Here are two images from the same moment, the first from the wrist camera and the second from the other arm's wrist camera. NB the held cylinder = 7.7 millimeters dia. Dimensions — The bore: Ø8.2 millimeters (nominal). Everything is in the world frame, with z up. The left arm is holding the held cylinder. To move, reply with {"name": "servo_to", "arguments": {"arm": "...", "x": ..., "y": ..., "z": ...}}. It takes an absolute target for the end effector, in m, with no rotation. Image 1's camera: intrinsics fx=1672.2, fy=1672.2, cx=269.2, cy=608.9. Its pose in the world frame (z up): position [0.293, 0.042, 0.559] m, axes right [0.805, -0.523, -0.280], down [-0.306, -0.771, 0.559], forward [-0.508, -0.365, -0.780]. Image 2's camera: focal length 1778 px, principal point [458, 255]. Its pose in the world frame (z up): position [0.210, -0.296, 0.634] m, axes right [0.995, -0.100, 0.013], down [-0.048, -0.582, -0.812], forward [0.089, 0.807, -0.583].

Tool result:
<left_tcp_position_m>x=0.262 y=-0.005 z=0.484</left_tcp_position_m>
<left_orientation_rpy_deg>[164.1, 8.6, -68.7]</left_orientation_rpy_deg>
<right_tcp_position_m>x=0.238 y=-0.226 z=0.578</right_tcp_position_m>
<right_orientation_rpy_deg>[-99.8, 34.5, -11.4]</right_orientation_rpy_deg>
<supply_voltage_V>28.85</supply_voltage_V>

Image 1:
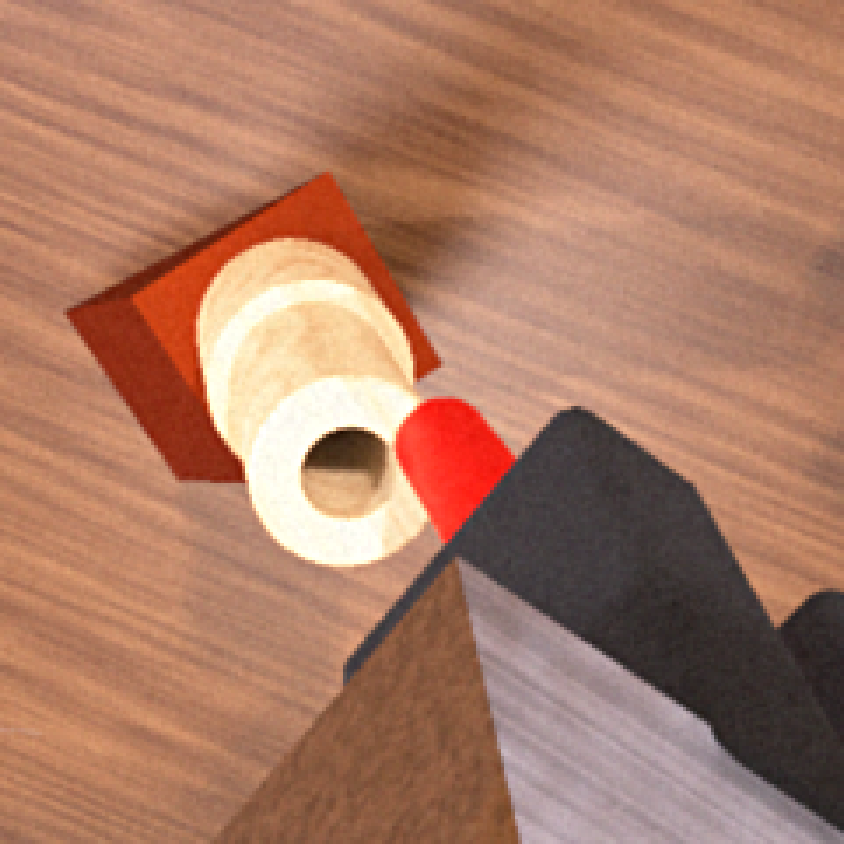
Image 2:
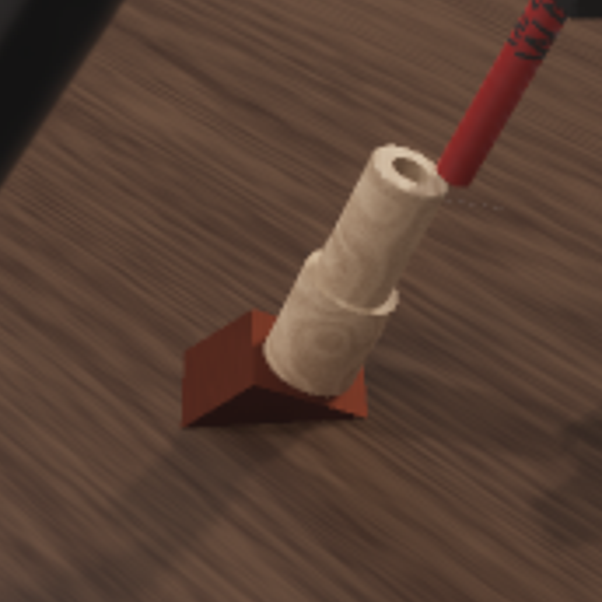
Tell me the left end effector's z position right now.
0.484

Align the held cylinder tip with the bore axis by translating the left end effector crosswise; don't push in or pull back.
{"name": "servo_to", "arguments": {"arm": "left", "x": 0.255, "y": -0.004, "z": 0.487}}
